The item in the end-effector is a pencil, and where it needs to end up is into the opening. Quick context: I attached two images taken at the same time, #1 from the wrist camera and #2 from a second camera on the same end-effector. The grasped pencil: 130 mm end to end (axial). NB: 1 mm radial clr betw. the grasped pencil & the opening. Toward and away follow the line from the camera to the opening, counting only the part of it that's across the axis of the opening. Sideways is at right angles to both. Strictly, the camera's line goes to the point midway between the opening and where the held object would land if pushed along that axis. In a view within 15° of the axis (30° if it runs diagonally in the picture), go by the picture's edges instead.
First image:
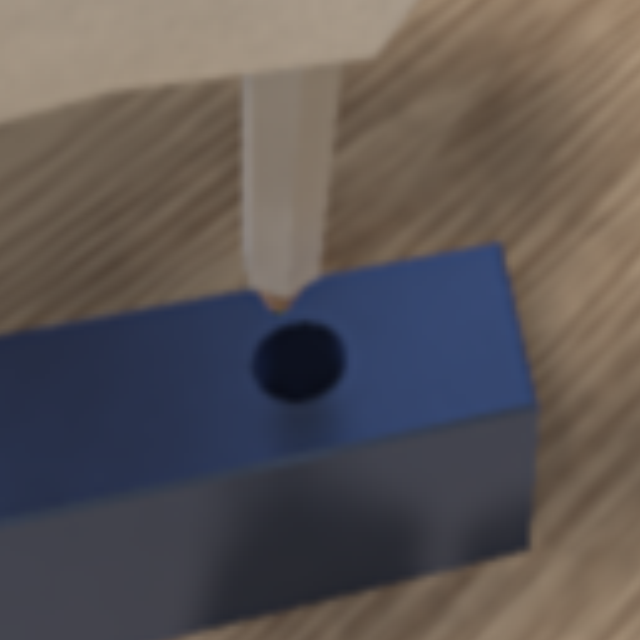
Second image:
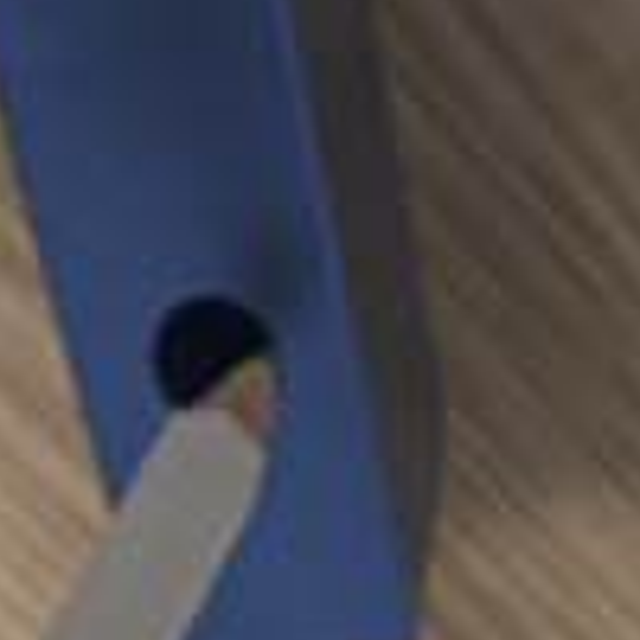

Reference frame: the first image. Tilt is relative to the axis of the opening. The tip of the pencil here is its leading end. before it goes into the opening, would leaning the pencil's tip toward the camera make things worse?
no
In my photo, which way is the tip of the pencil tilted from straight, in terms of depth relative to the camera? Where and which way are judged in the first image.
Away from the camera
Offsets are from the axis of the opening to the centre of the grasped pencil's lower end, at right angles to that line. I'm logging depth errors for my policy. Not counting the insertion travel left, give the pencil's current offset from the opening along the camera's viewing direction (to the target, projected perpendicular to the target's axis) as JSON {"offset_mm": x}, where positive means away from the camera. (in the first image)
{"offset_mm": 4.8}
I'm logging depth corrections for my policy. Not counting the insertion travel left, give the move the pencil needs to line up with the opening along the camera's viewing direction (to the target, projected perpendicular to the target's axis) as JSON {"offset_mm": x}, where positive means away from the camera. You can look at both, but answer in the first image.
{"offset_mm": -4.8}
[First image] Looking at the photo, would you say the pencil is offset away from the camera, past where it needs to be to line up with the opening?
Yes
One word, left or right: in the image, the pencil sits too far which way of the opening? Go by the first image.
left
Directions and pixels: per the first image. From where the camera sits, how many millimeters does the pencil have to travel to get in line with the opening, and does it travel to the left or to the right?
1.1 mm, to the right
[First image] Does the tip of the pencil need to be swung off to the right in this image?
Yes.
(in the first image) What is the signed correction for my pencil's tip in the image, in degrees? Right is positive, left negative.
4°
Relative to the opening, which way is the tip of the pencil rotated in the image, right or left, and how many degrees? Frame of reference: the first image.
Left, 4 degrees
